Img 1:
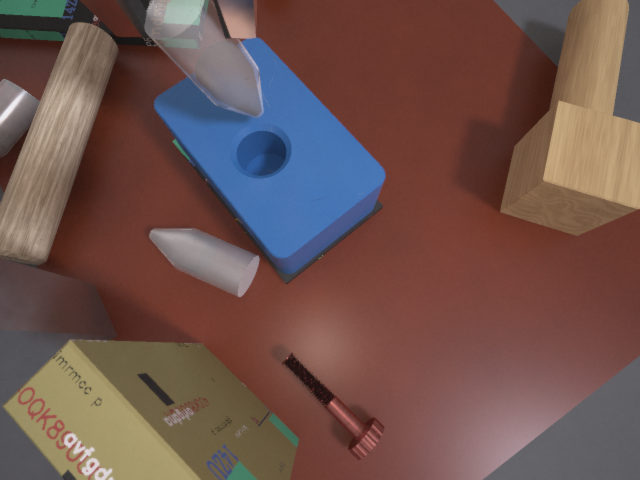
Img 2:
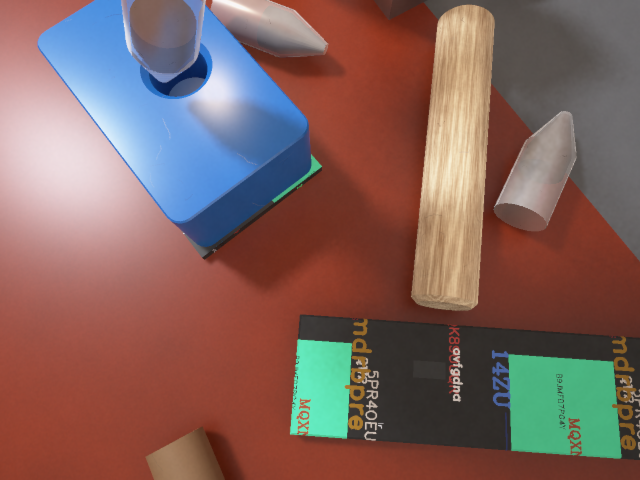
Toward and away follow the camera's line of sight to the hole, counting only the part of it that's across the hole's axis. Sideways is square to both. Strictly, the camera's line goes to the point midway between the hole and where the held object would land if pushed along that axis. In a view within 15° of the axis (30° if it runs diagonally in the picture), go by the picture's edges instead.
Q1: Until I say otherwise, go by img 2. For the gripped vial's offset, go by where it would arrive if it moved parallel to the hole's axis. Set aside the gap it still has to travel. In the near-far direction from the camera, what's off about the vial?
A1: It's too near the camera.

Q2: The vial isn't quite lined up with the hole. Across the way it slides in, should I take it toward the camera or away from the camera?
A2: away

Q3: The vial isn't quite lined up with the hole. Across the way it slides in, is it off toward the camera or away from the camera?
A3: toward

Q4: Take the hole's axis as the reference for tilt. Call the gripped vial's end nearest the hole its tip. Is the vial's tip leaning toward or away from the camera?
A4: It's leaning away from the camera.

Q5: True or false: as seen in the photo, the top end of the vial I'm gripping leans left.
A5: False

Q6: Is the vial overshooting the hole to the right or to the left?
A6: left
